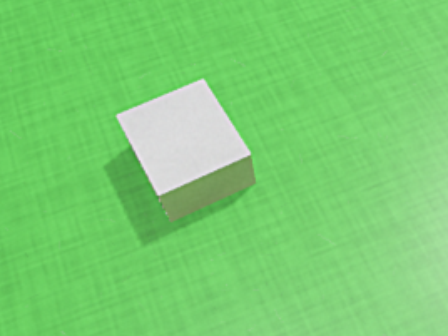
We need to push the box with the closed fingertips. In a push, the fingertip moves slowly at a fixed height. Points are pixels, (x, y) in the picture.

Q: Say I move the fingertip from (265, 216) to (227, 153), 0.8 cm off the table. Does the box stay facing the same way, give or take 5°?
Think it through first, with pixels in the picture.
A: In the picture, it goes mostly up.
The center of mass is at (187, 149). Projected to the push's height, it's at (189, 155).
The push's line passes right of the center of mass.
Pushing up, right of the center of mass, turns it counterclockwise.
Answer: No
